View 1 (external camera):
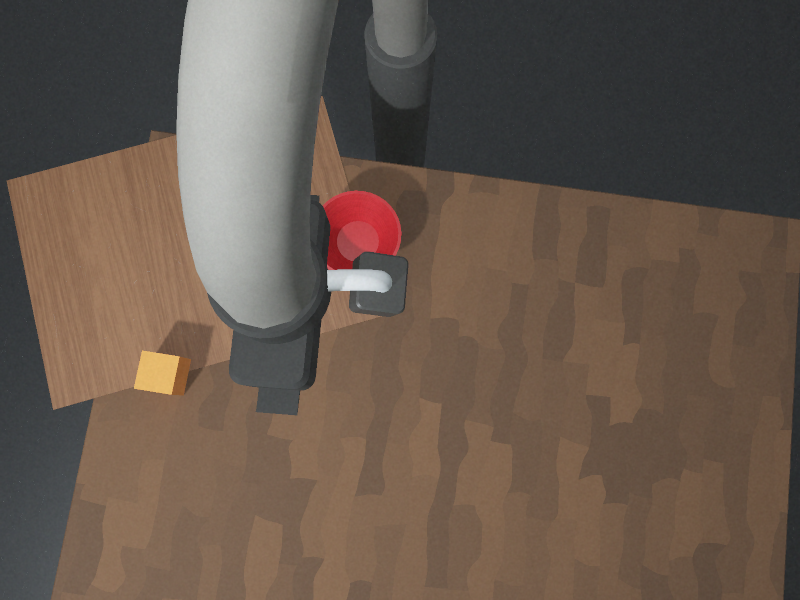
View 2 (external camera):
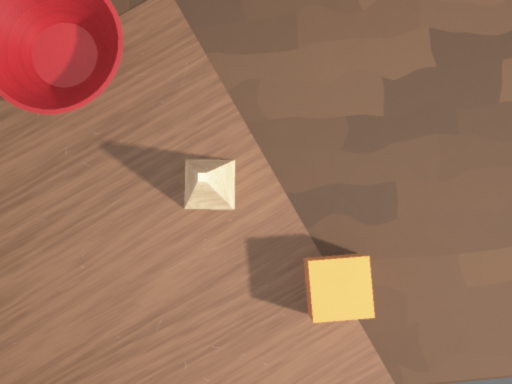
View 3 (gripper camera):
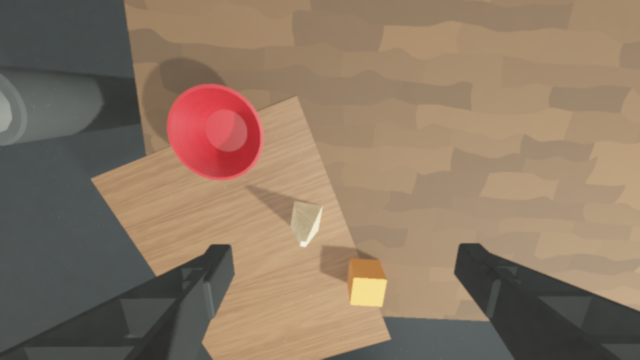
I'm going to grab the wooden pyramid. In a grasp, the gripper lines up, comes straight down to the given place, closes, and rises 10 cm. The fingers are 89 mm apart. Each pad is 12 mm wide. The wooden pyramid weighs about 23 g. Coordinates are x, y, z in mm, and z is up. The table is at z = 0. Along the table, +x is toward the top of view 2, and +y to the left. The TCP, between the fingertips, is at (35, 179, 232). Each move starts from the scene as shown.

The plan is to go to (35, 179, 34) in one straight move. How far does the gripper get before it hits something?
All the way

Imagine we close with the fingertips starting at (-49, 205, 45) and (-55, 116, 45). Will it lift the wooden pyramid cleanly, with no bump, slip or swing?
No.

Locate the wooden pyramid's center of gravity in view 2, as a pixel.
(207, 182)
